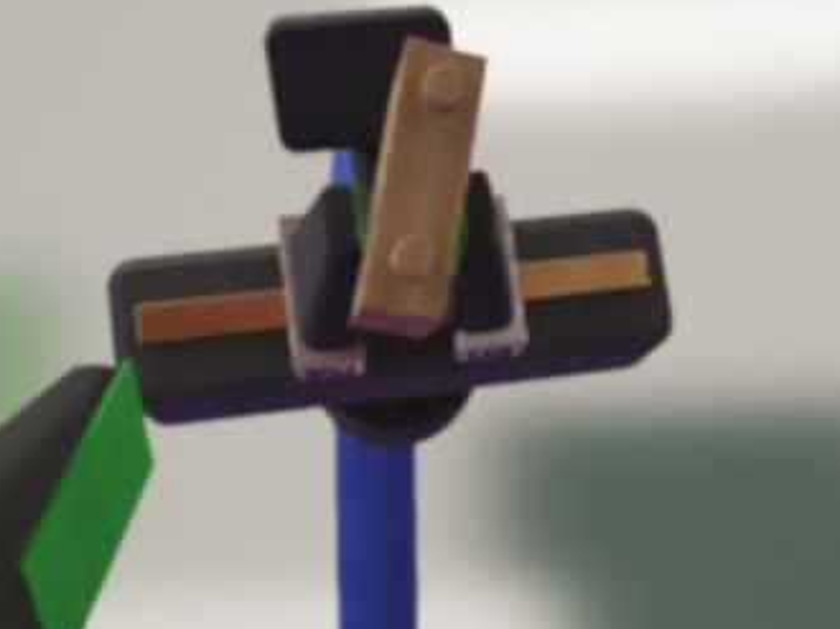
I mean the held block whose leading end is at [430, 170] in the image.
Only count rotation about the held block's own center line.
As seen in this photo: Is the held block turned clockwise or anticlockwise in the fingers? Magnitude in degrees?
17° clockwise

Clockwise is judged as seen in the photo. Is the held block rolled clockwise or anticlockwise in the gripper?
clockwise

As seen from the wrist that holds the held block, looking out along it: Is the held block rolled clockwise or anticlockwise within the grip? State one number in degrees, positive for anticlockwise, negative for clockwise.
17

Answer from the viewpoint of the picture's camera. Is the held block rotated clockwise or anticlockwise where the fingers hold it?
clockwise
